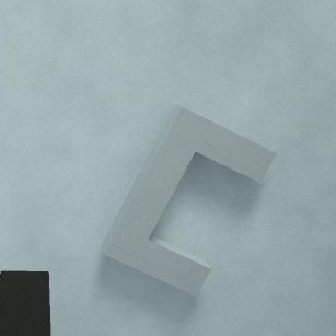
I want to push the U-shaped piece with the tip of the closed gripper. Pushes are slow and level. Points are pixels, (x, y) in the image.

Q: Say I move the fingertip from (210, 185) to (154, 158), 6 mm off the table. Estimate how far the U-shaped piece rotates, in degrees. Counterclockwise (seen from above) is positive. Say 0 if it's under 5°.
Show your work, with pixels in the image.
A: In the image, it goes mostly left.
The center of mass is at (175, 196).
The push's line passes above the center of mass.
Pushing left, above the center of mass, turns it counterclockwise.
Answer: 25
